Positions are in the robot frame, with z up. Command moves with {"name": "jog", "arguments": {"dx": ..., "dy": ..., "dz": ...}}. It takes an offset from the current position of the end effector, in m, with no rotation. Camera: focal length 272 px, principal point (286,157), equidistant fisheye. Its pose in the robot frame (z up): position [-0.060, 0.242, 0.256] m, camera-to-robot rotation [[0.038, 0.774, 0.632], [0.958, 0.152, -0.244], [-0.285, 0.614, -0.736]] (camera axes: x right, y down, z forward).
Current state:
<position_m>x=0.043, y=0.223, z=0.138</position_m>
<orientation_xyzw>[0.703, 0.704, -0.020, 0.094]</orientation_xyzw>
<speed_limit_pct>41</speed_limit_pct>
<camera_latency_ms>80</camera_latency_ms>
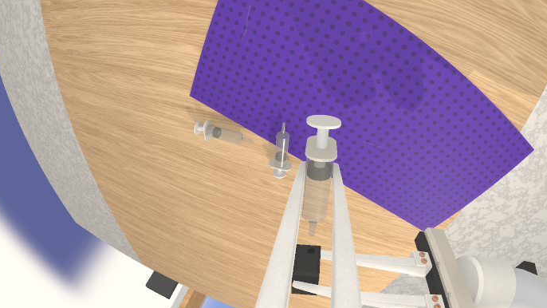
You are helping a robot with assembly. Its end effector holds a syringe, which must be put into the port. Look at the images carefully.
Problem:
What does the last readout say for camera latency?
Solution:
80 ms
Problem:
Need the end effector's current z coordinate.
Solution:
0.138
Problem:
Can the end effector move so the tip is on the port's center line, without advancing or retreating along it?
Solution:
{"name": "jog", "arguments": {"dx": 0.001, "dy": 0.000, "dz": -0.005}}
